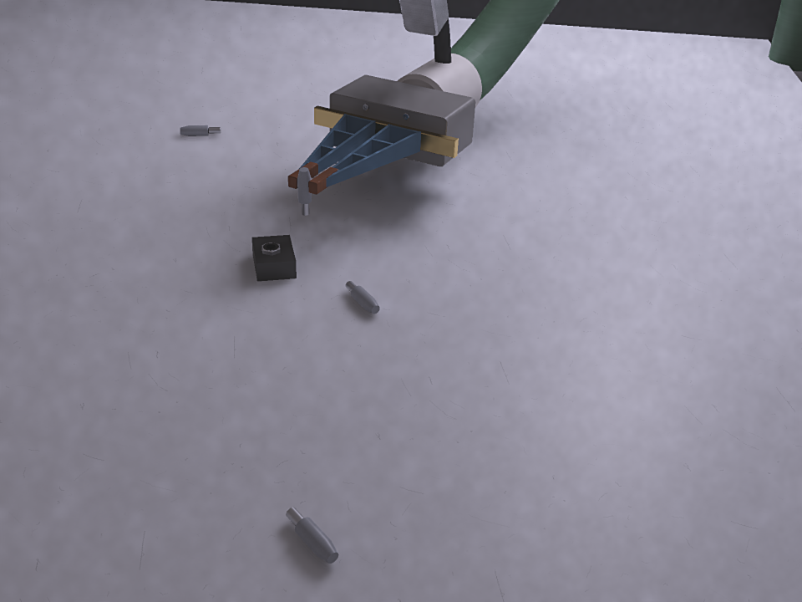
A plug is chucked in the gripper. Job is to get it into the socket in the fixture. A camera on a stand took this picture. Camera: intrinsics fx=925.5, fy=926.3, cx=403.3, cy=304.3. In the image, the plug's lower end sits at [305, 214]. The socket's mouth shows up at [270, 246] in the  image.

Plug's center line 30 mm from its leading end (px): [304, 175]
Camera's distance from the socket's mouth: 61.5 cm
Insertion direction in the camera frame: [-0.04, 0.84, 0.53]
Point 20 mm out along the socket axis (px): [269, 219]
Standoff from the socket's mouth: 12 mm
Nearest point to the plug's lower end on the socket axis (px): [270, 231]
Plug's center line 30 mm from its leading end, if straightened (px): [304, 173]
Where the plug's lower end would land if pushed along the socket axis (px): [305, 229]
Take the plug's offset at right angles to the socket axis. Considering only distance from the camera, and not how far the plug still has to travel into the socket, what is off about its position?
It is too far from the camera
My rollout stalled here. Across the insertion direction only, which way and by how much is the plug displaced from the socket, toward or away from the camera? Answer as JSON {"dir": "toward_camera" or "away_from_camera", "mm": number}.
{"dir": "away_from_camera", "mm": 23}
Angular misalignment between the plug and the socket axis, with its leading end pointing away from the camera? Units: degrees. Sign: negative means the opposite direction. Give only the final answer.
6
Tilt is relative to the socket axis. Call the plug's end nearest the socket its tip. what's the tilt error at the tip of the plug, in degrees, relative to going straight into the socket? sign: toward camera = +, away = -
-6°
